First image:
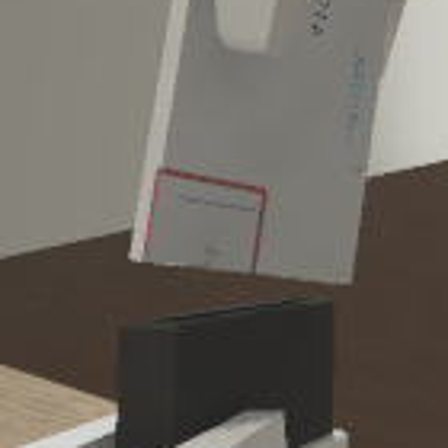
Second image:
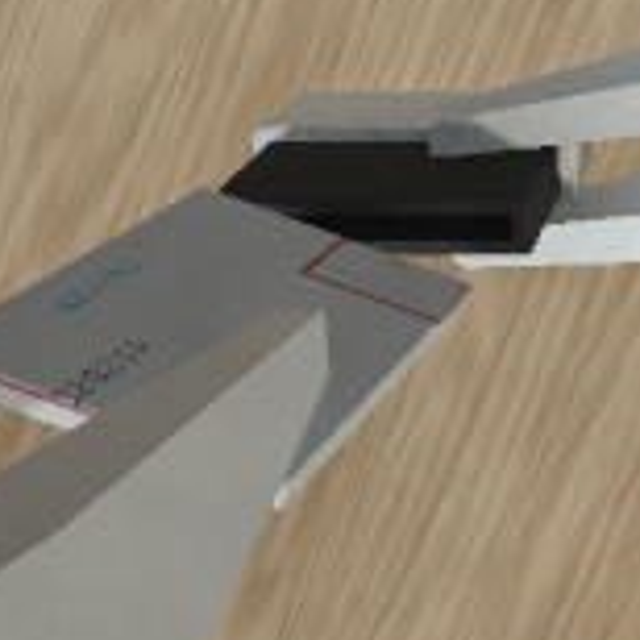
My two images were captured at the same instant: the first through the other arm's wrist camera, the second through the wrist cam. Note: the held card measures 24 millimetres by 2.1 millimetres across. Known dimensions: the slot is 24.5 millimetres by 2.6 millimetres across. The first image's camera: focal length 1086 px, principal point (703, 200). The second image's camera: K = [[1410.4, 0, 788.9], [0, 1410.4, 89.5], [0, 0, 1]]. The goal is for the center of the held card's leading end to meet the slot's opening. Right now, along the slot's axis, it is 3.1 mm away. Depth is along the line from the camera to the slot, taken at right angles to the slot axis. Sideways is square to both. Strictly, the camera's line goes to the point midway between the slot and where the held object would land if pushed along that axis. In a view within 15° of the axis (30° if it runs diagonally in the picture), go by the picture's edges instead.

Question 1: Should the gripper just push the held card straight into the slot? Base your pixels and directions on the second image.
No. Tilt the held card's back end 8° right, pivoting on its leading end. Turn it 19° counterclockwise, as seen from its back end. Move the held card 1.4 mm right and 1.3 mm to the near side. Then push it straight in.
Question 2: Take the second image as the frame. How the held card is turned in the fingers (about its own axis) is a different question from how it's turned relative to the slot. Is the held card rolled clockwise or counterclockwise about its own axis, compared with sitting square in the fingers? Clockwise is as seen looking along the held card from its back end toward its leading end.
Clockwise
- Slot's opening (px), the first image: (240, 309)
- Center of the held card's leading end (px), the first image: (251, 274)
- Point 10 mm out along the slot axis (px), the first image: (243, 200)
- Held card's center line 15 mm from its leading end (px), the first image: (275, 116)
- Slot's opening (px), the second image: (369, 228)
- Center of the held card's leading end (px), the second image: (335, 245)
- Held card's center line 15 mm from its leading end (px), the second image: (242, 317)
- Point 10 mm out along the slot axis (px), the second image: (330, 281)
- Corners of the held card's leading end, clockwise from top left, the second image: (203, 185), (473, 283), (467, 305), (198, 208)
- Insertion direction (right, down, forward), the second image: [0.03, -0.32, 0.95]
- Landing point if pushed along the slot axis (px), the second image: (347, 229)
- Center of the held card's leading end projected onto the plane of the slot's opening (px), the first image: (250, 307)
